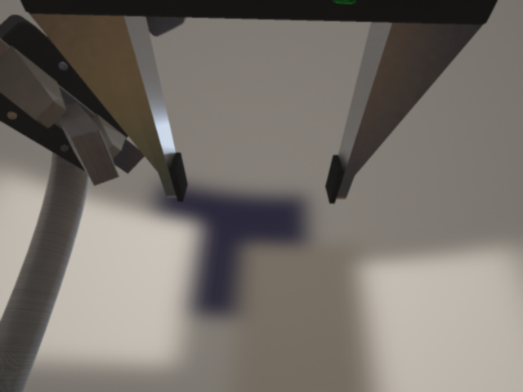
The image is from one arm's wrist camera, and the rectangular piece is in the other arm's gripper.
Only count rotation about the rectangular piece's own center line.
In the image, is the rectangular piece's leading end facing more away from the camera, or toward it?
Toward
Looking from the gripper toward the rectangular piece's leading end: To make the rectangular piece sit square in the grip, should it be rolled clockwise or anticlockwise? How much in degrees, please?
31° clockwise
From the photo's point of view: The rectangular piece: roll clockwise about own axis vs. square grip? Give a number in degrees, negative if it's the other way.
+31
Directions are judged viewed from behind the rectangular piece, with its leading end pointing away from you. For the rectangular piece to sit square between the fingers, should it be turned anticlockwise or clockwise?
Clockwise
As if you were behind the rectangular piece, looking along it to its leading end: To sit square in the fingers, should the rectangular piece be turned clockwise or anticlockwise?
Clockwise
